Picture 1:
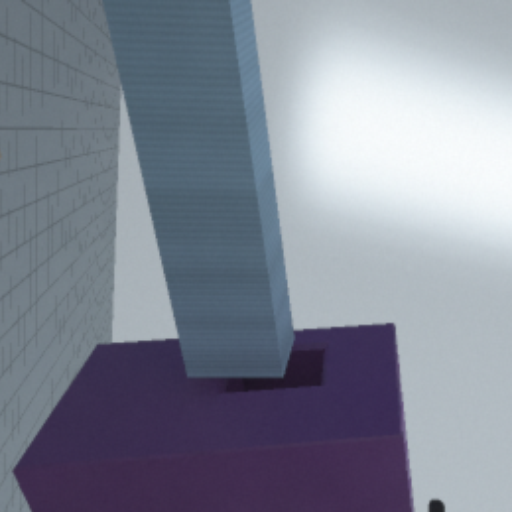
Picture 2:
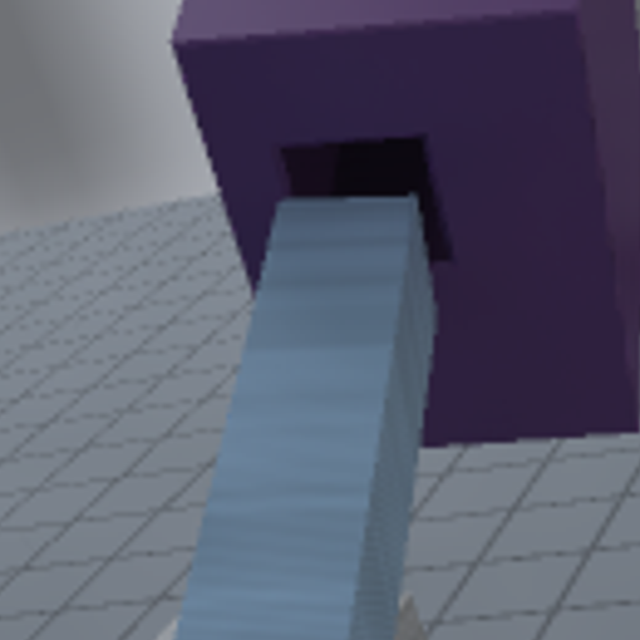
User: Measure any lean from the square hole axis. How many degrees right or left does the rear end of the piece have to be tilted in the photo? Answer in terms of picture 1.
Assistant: 3° left.
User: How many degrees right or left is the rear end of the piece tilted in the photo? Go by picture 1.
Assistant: 3° right.
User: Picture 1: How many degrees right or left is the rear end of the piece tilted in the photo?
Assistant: 3° right.
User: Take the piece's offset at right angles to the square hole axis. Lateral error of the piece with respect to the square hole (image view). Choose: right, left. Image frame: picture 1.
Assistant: Left
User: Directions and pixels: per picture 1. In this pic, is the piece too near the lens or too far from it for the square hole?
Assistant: Too far
